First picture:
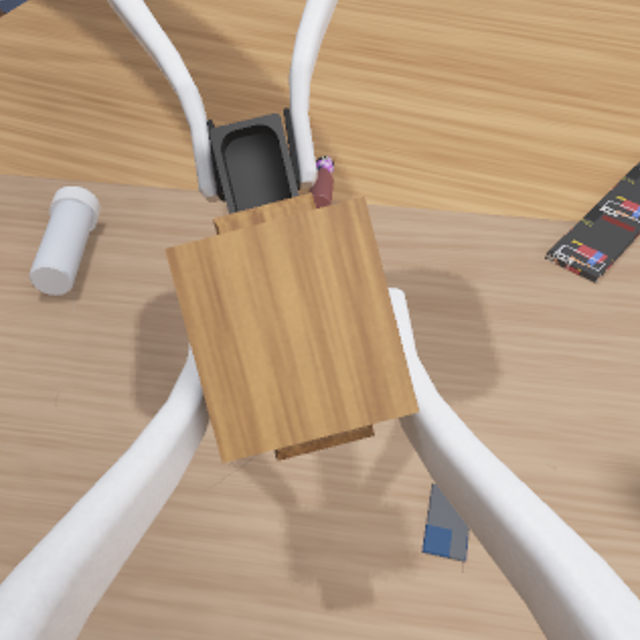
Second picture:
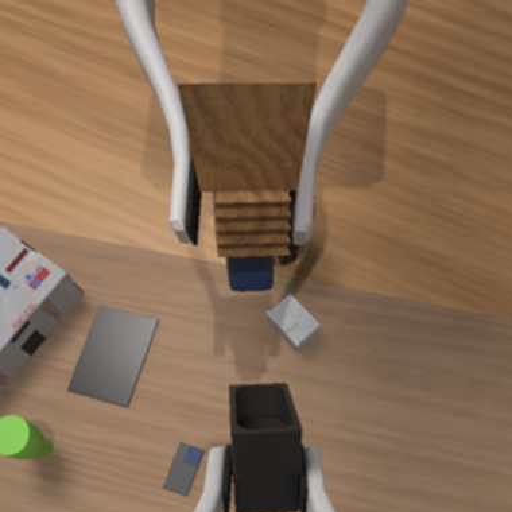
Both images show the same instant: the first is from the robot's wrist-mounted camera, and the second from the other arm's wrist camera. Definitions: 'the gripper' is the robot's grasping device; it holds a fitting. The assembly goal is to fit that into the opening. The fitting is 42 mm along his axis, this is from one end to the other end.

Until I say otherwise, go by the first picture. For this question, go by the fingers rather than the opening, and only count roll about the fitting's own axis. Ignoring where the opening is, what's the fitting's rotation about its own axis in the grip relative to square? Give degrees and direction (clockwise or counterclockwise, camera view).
13° counterclockwise

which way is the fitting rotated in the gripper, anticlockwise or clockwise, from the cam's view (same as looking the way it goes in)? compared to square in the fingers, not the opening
anticlockwise

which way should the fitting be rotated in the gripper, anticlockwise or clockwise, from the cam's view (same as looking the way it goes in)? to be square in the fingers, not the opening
clockwise

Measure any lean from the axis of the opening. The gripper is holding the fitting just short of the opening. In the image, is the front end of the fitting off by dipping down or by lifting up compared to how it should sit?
down

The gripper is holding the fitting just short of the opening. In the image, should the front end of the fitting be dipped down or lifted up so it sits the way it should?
up

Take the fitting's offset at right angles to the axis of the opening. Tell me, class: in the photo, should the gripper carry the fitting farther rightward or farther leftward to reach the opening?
It should carry it farther leftward.

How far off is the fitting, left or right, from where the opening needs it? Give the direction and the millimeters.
8.1 mm right

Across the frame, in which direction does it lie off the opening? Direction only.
right

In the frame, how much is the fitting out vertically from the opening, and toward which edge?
29.9 mm, toward the bottom edge
